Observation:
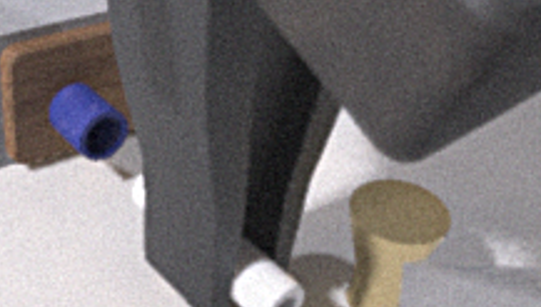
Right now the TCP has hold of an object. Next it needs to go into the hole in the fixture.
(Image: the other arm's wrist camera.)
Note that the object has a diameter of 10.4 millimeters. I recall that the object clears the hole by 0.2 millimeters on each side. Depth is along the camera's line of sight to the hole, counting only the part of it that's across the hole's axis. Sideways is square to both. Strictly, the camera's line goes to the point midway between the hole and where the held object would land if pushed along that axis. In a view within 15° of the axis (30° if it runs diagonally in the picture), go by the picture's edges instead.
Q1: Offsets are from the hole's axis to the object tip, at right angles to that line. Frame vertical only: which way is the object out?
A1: Toward the bottom
